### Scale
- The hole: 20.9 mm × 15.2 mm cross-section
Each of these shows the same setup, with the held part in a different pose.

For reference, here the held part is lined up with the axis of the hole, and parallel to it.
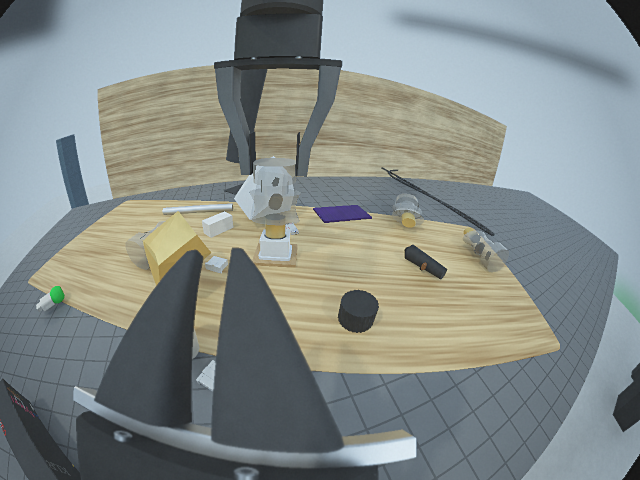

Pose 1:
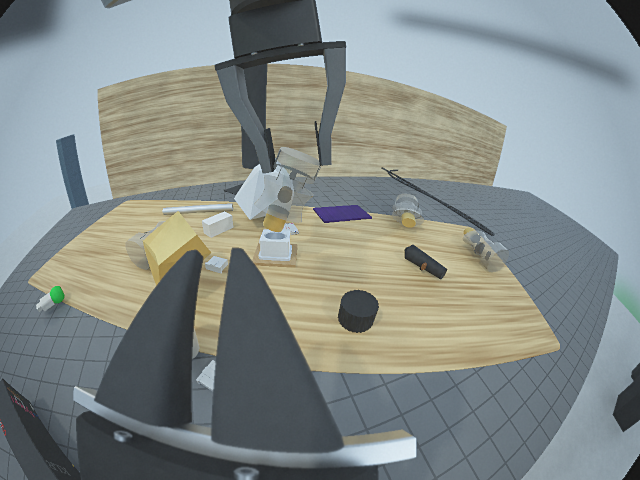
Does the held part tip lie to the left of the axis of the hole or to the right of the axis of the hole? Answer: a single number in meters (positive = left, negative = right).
0.003

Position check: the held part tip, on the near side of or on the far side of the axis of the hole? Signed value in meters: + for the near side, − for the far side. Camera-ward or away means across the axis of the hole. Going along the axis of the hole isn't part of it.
0.005
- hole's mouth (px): (275, 235)

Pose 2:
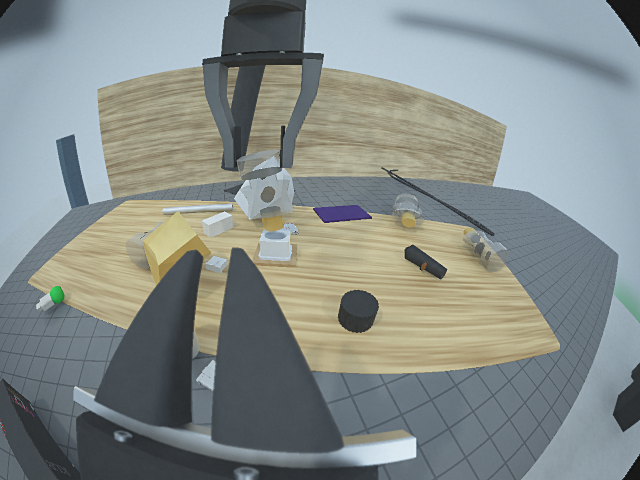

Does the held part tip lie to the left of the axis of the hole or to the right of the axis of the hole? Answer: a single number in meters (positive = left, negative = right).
0.001

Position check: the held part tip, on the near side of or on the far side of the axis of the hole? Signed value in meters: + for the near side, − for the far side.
-0.002
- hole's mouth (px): (275, 235)

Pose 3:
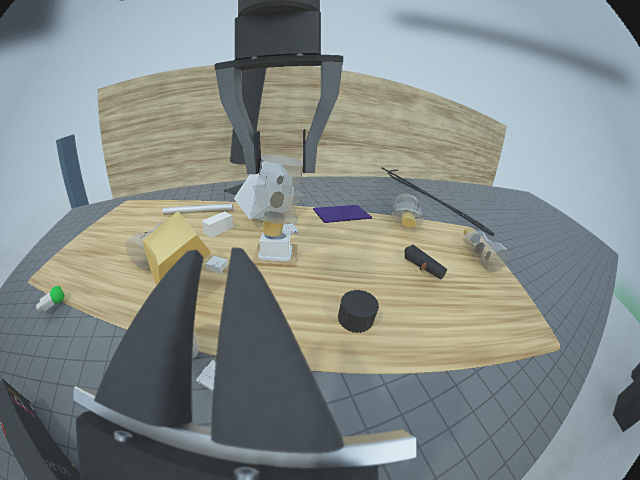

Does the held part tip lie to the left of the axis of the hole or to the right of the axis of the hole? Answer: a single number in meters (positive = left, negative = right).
0.003
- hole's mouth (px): (275, 235)

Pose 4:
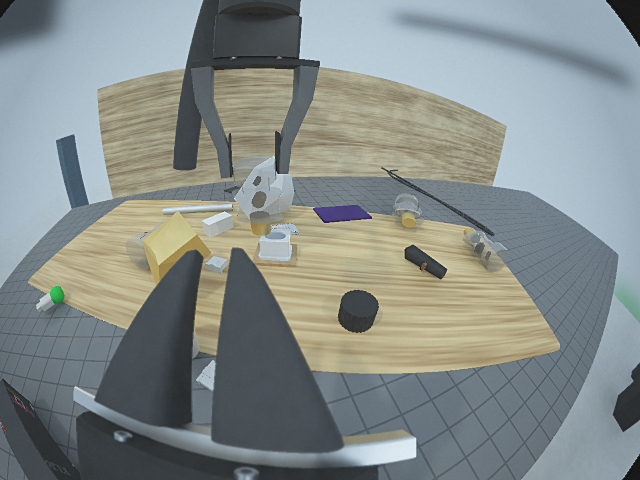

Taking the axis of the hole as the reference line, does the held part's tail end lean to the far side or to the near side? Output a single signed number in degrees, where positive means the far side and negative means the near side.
-5

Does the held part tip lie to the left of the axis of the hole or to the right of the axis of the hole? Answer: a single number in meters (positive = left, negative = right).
0.014

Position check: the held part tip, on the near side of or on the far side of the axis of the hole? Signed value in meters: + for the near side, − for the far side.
-0.006
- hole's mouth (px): (275, 235)

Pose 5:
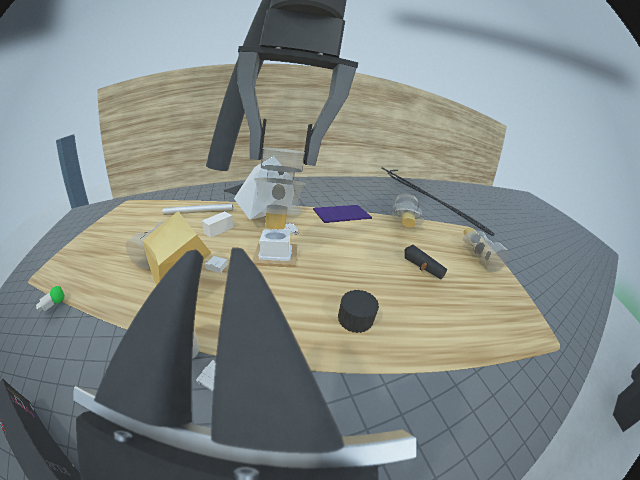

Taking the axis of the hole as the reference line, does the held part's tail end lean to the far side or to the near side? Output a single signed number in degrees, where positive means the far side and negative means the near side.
6

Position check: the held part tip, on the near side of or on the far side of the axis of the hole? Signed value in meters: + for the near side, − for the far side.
0.002
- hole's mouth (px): (275, 235)

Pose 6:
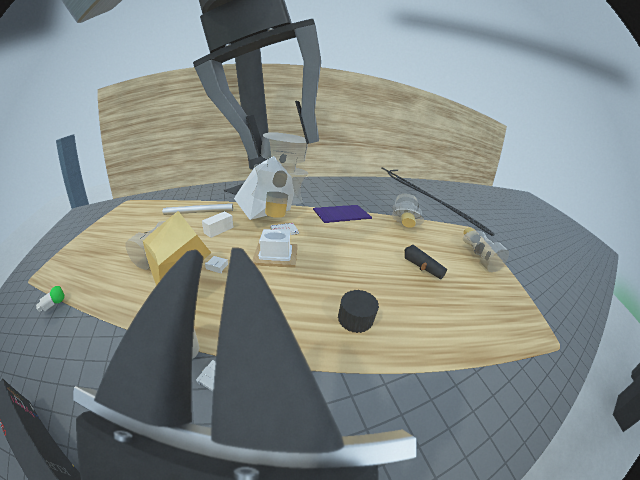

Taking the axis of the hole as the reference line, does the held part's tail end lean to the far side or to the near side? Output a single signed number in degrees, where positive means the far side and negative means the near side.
-5

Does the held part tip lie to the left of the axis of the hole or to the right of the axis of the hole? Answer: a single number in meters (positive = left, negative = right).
0.000

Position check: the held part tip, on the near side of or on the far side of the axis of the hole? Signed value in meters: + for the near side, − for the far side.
0.000
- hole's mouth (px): (275, 235)

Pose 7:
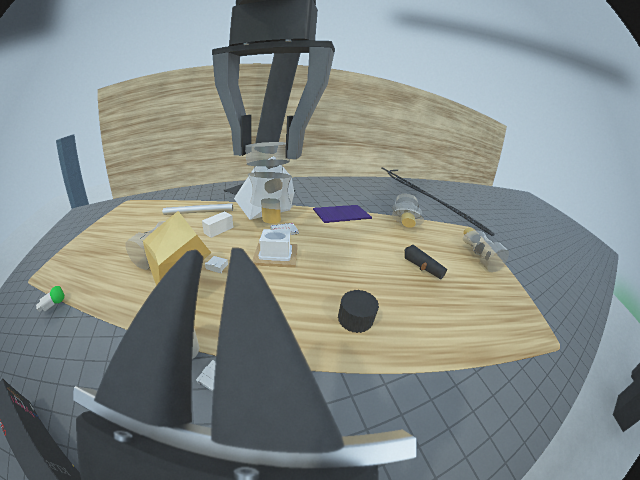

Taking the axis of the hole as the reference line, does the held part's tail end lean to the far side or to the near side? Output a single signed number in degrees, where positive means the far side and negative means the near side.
3

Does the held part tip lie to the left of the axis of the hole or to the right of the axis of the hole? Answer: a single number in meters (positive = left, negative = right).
0.003

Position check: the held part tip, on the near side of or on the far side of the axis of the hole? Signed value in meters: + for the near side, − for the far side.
-0.002
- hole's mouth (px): (275, 235)
